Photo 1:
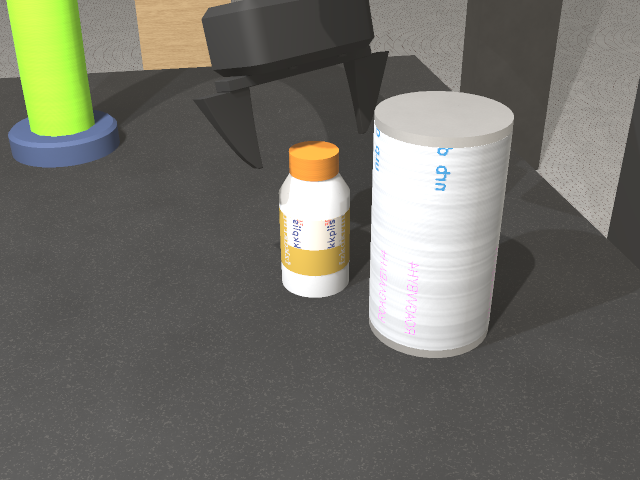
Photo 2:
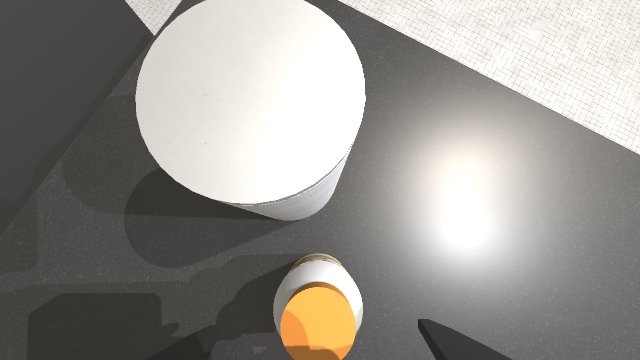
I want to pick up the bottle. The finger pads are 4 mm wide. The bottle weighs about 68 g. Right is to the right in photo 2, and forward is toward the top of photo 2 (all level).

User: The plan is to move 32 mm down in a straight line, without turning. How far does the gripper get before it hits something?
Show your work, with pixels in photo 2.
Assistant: Path of the gripper's tip: (319, 326) to (319, 305)
Height above the table: 85 mm to 53 mm
Nothing is in the way.
Answer: All the way
